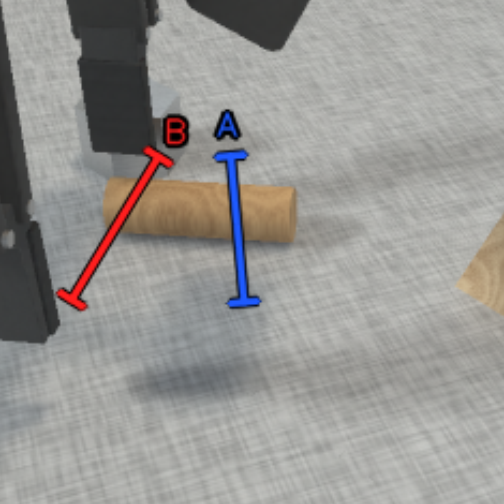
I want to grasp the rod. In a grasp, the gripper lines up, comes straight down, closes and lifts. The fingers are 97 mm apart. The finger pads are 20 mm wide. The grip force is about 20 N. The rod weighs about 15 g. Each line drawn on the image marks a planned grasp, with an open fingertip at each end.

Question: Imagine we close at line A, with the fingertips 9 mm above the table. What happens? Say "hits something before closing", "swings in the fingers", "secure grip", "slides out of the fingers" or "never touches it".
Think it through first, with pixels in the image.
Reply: Open fingertips: (230, 155) and (244, 302)
Way in: clear.
The fingers overlap it by 12 mm from their tips.
Width at the pads: 27 mm
Once gripped, the pads press on it head-on.
Weight: about 15 g
Center of mass: (202, 209), 13 mm horizontally from the middle of where it's gripped
The pads can hold that.
Answer: secure grip
